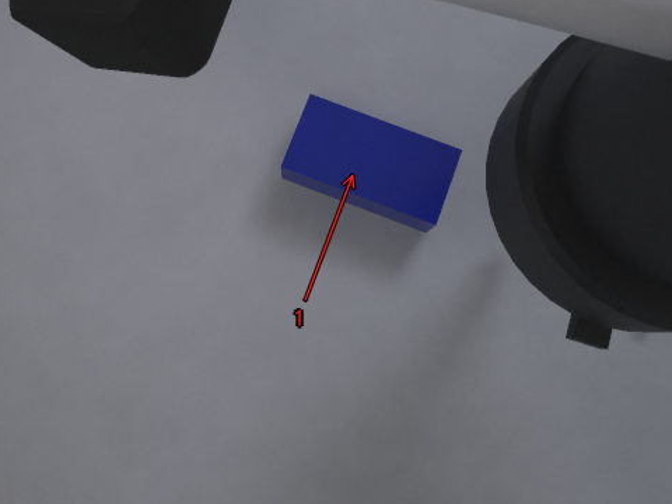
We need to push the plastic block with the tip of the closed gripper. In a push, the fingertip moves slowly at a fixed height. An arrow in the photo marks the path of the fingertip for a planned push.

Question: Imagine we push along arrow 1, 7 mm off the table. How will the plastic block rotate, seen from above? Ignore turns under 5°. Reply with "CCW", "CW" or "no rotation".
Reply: CW

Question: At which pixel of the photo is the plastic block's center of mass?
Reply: (369, 164)

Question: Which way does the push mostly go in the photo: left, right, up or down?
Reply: up

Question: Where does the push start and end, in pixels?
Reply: From (305, 300) to (352, 175)
